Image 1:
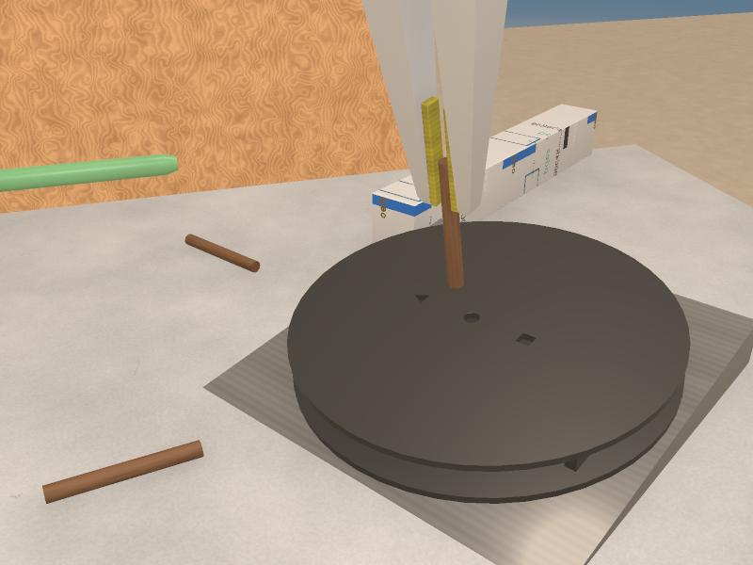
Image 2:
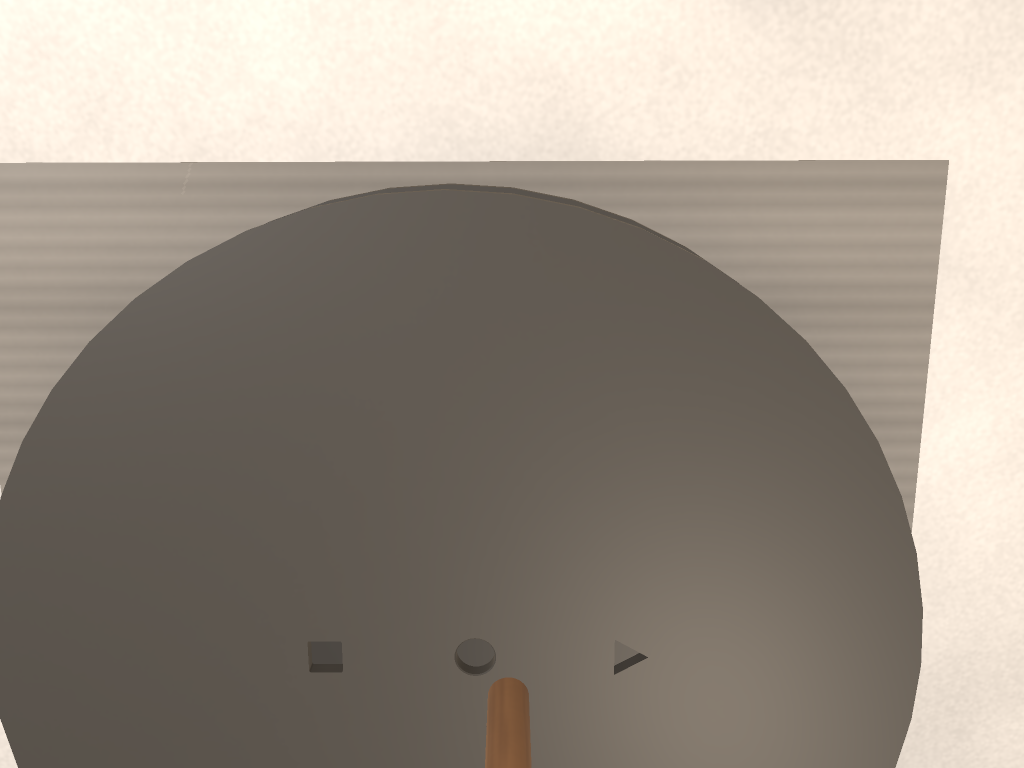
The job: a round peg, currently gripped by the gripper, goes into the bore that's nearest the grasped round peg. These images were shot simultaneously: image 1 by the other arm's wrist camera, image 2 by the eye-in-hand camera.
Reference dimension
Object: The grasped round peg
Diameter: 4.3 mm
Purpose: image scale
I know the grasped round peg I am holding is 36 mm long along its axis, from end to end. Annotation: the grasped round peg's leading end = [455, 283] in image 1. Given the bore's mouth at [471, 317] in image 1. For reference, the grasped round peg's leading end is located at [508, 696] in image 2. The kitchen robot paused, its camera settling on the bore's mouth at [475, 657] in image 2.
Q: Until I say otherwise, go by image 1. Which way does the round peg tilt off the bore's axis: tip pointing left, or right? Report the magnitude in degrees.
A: 2 degrees right
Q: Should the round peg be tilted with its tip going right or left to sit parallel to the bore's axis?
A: left
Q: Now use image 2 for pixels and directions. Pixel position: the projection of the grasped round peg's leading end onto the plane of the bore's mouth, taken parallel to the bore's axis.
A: [509, 646]
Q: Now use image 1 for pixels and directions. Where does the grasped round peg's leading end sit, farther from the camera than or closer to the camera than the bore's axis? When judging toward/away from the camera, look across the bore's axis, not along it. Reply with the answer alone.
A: farther
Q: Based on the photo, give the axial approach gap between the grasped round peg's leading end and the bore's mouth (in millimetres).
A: 10
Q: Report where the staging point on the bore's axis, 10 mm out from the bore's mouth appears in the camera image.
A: [470, 287]
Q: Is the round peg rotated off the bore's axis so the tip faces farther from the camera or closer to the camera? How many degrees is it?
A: 1 degree farther
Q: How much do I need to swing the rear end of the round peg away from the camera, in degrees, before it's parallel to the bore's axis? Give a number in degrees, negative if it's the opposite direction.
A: 1
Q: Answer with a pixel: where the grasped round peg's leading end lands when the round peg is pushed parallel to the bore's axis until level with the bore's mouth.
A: [457, 315]
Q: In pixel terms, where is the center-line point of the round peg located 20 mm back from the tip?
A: [451, 219]
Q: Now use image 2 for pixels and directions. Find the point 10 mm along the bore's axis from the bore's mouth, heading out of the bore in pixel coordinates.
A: [471, 705]
